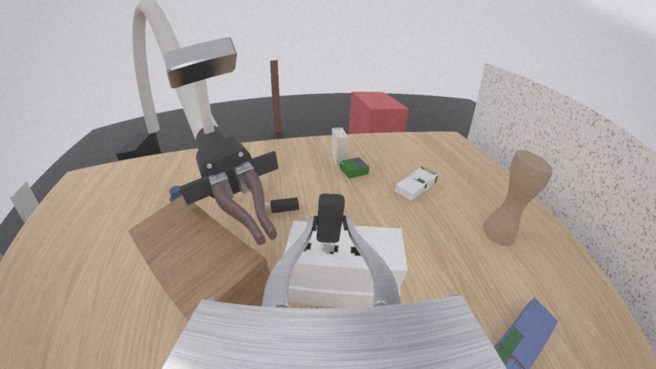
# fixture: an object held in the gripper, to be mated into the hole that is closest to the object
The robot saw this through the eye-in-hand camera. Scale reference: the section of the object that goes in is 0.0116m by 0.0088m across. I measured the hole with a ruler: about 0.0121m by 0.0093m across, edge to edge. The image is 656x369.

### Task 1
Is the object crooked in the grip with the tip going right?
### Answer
no
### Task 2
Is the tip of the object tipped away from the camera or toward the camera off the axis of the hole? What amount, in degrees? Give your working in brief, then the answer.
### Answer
If it were straight, the object would be seen about 40° from end-on
It's seen about 39° from end-on
Its tail end leans 40 - 39 = 1° toward the camera, so its tip points away from the camera
=> away, 1 degree
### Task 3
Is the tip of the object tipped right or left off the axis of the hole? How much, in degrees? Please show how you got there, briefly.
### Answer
Tip at (326, 248)
50 mm back along its center line: (331, 204)
If it were straight, that would be at (327, 203)
The difference has a component of 3.6 px right
At about 1.41 px/mm, that's 3.6 / 1.41 = 2.6 mm
Its tail end leans asin(2.6 / 50) = 3° that way, so its tip points left
=> left, 3 degrees
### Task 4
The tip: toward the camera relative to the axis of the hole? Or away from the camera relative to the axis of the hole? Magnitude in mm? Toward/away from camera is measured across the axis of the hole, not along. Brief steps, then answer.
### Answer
Tip at (326, 248), hole at (330, 248)
Gap along the axis ≈ 0.5 mm
Pushed straight in, it lands at (326, 249)
Its miss has a component of 0.9 px toward the camera
Scale that way ≈ 0.89 px/mm
Offset = 0.9 / 0.89 = 1.0 mm
=> toward, 1.0 mm
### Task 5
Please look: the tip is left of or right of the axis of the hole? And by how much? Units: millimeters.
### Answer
left, 3.4 mm
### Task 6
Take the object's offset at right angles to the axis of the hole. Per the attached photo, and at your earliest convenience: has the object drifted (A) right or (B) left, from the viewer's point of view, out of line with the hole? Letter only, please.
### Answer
B
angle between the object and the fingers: 70 degrees
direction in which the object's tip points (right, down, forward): [-0.07, 0.81, 0.58]
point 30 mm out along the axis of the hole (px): (331, 223)
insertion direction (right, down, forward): [-0.02, 0.82, 0.58]
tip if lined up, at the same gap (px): (330, 248)
